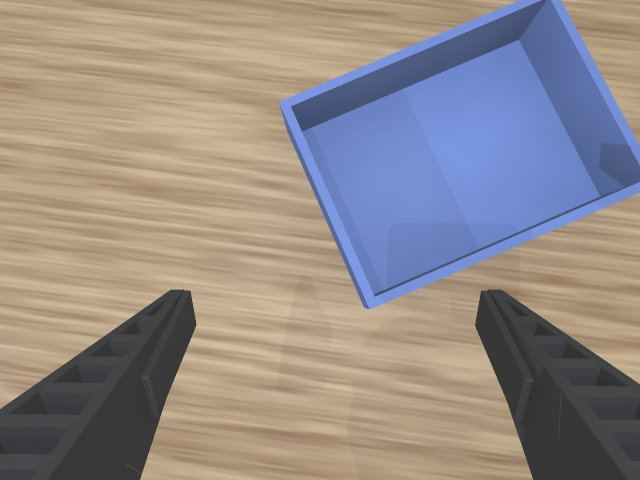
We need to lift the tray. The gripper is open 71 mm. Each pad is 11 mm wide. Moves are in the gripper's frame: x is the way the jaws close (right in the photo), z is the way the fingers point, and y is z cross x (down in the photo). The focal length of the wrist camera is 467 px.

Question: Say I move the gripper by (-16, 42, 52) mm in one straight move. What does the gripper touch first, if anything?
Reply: Nothing

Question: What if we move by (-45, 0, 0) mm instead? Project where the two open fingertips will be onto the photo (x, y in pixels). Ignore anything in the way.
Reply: (20, 307) and (297, 307)

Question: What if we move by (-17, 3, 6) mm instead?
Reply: (137, 302) and (404, 302)
